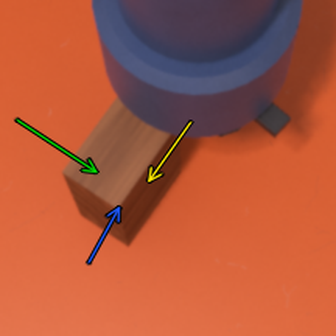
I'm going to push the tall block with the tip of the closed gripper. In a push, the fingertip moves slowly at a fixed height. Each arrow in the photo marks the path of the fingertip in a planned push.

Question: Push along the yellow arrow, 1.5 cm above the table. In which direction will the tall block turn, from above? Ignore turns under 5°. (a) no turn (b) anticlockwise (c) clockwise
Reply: c
